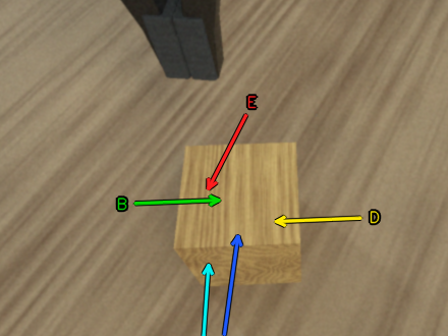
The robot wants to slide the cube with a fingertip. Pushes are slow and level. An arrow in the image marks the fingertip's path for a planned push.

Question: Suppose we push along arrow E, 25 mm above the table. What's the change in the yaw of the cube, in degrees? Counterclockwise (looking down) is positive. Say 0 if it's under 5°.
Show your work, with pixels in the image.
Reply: The push goes from (246, 115) to (208, 188).
In the image, it goes mostly down.
The center of mass is at (246, 218).
The push's line passes left of the center of mass.
Pushing down, left of the center of mass, turns it counterclockwise.
Answer: 17
